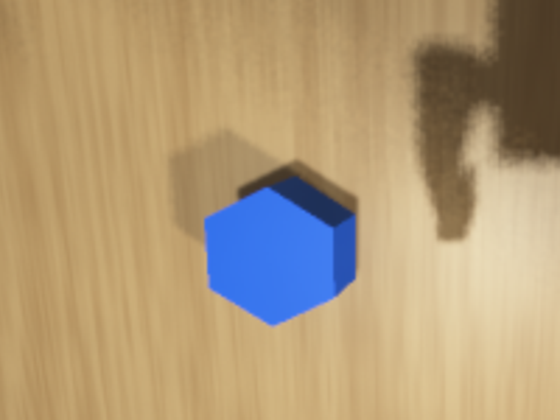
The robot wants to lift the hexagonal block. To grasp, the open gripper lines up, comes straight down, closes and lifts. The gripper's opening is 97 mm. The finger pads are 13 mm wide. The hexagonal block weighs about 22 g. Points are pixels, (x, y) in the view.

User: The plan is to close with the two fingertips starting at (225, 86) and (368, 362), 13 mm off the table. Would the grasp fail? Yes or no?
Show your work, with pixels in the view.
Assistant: Way in: clear.
The fingers overlap it by 5 mm from their tips.
Width at the pads: 39 mm
Once gripped, the pads press on it head-on.
Weight: about 22 g
Center of mass: (284, 250), 10 mm horizontally from the middle of where it's gripped
The pads can hold that.
Answer: No
